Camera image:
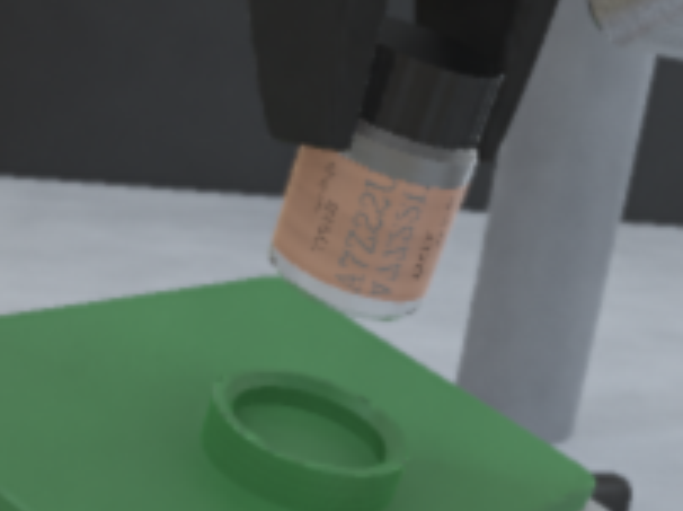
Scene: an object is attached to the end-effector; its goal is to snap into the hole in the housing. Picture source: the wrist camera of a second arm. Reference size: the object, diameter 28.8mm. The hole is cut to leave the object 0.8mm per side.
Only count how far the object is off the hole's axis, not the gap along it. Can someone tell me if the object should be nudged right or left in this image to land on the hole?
It should be nudged right.
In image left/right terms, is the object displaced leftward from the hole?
Yes
